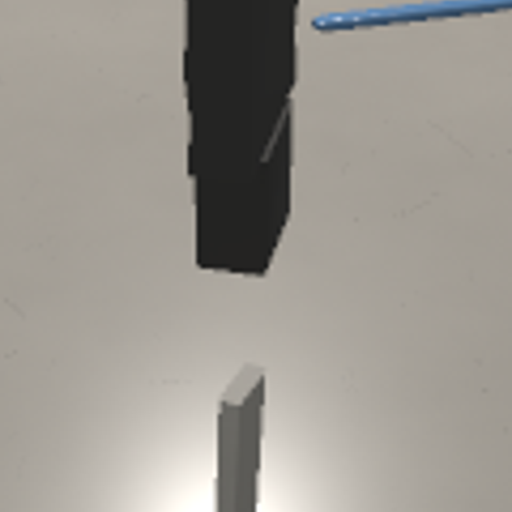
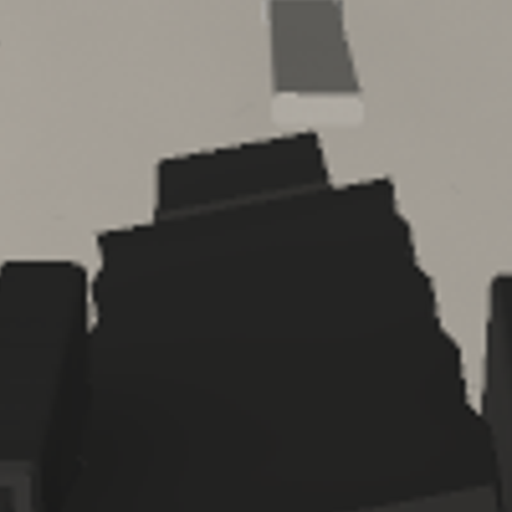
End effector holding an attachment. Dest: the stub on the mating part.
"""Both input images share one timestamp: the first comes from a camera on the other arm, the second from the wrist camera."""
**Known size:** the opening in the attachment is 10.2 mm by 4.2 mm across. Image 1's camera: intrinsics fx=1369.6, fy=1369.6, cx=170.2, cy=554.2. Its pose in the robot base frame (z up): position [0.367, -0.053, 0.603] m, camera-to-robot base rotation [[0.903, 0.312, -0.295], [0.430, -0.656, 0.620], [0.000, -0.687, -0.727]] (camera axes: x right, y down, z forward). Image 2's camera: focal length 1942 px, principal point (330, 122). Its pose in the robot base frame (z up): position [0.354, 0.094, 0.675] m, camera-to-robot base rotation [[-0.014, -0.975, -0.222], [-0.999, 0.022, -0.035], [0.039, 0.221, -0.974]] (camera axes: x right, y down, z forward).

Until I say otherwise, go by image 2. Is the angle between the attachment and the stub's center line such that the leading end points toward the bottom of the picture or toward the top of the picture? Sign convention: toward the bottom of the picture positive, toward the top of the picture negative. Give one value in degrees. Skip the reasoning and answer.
-1

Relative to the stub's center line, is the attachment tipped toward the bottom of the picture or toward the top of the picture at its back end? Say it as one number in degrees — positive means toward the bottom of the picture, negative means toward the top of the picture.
1

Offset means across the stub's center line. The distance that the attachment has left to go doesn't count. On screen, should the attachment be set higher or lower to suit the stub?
higher

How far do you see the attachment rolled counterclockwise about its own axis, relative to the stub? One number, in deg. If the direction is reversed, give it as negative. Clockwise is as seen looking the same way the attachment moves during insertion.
12

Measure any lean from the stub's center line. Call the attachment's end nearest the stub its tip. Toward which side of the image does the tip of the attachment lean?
Left

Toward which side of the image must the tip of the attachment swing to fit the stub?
Right

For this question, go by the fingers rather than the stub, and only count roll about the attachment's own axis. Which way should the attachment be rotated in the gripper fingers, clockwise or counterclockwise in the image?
Clockwise

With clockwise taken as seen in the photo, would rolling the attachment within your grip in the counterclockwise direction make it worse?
Yes
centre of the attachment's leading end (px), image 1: (244, 240)
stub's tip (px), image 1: (242, 384)
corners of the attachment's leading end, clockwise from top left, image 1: (224, 204), (290, 212), (264, 278), (195, 268)
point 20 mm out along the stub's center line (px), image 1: (248, 266)
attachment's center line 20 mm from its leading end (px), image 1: (244, 107)
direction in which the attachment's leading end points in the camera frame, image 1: [0.04, 0.67, 0.74]
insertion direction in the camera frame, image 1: [0.00, 0.69, 0.73]
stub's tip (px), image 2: (317, 109)
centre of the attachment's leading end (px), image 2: (245, 192)
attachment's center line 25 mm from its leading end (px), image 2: (256, 276)
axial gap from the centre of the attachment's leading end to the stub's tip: 19 mm
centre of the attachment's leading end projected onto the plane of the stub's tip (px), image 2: (245, 146)
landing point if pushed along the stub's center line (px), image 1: (239, 347)
